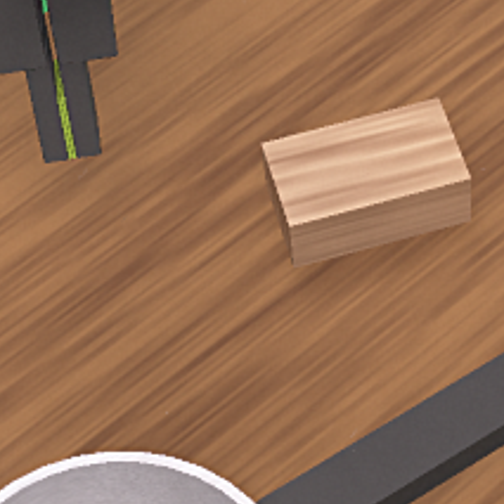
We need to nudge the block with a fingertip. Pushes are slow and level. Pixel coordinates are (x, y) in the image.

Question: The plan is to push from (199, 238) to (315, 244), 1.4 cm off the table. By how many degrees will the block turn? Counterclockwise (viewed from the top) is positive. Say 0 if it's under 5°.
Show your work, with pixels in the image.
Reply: In the image, it goes mostly right.
The center of mass is at (366, 182).
The push's line passes below the center of mass.
Pushing right, below the center of mass, turns it counterclockwise.
Answer: 11
